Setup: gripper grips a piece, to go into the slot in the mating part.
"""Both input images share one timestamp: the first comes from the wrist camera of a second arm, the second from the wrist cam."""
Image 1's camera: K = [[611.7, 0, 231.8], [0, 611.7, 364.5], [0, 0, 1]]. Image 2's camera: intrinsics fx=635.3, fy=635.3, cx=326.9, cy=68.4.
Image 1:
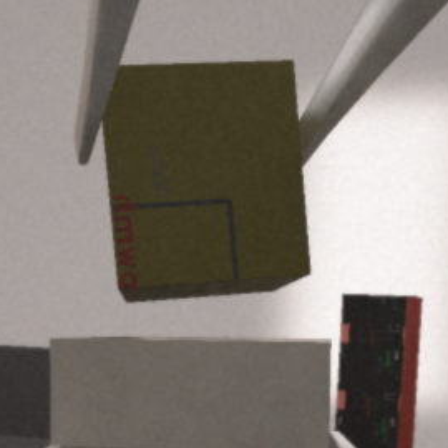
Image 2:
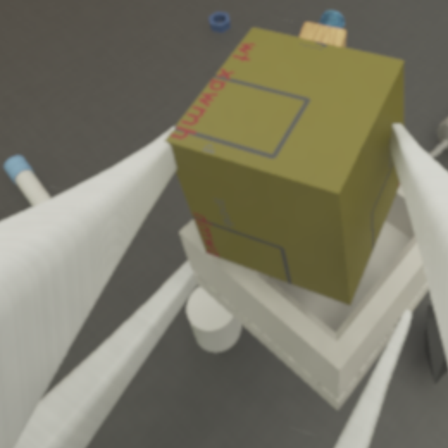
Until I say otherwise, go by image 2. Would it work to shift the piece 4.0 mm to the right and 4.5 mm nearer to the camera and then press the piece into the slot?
No. That move goes the wrong way. Tilt the piece's tail end 4.3° to the right and 3.9° nearer to the camera, pivoting on its leading end. Turn it 16.8° clockwise, as seen from its tail end. Shift the piece 4.0 mm to the right and 4.5 mm further from the camera. Then push it straight in.
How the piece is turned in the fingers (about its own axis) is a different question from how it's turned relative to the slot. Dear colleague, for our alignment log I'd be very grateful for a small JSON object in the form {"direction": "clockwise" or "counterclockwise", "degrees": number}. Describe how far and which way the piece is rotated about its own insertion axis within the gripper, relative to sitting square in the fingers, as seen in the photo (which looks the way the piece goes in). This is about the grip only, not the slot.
{"direction": "clockwise", "degrees": 22.8}
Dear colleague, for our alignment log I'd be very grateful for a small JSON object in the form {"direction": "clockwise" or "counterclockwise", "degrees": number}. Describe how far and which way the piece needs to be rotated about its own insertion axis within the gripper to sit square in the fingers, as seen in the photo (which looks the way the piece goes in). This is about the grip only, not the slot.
{"direction": "counterclockwise", "degrees": 22.8}
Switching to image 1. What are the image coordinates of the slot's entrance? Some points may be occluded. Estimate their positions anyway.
(213, 338)
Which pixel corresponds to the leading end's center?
(207, 290)
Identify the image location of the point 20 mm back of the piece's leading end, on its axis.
(199, 197)
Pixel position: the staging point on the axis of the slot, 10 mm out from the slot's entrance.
(213, 294)
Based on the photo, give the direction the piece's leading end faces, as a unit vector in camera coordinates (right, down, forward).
[0.09, 1.00, 0.04]
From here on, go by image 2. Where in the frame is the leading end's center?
(308, 214)
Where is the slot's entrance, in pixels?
(324, 220)
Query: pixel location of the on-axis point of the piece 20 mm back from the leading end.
(300, 162)
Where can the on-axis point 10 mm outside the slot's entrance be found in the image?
(324, 199)
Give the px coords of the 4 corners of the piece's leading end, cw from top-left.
(275, 142), (403, 178), (350, 306), (206, 253)
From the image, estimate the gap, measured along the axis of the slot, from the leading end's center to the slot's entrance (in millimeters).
10.4
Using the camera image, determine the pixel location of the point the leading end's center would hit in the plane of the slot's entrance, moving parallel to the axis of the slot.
(309, 236)
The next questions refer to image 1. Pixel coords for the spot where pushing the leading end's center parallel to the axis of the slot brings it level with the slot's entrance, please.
(207, 338)
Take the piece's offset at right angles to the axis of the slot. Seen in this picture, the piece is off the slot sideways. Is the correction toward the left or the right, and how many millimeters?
Toward the right, 1.2 mm
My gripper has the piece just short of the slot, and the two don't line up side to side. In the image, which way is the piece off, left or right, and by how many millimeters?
Left, 1.2 mm
